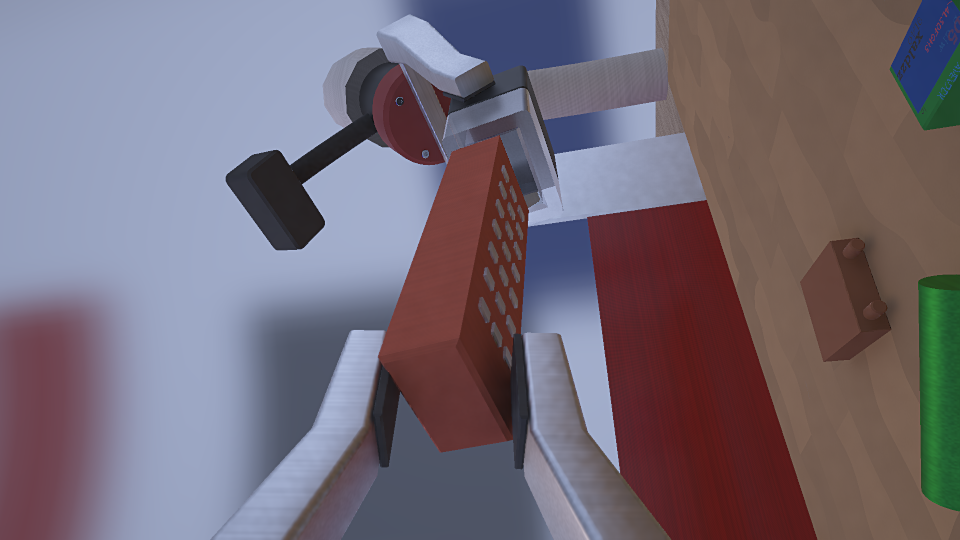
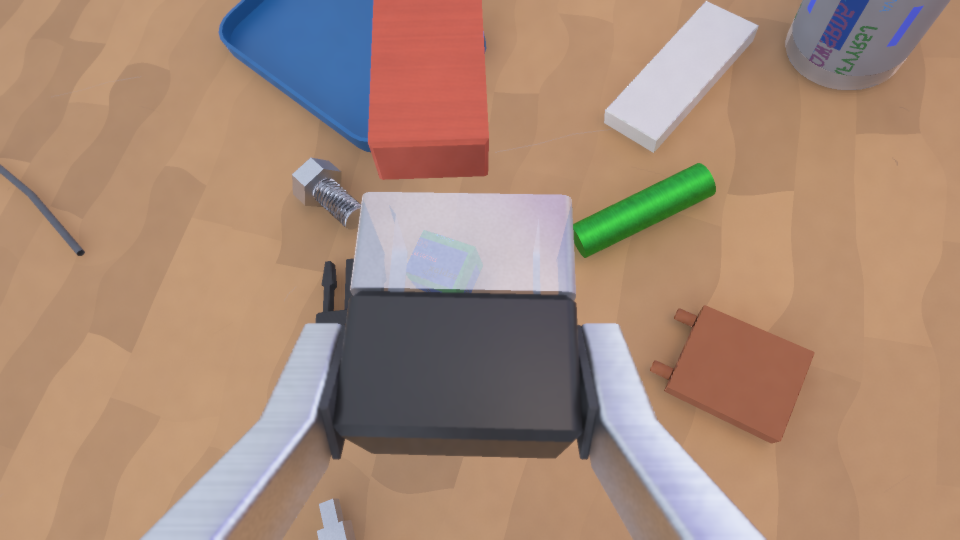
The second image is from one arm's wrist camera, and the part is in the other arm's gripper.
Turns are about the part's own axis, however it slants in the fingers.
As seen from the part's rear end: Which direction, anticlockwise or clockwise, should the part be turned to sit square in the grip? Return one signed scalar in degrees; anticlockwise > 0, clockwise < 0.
-22.8

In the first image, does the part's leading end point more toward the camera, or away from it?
Away

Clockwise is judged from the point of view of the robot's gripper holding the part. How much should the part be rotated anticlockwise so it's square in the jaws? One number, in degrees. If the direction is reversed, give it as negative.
-22.8
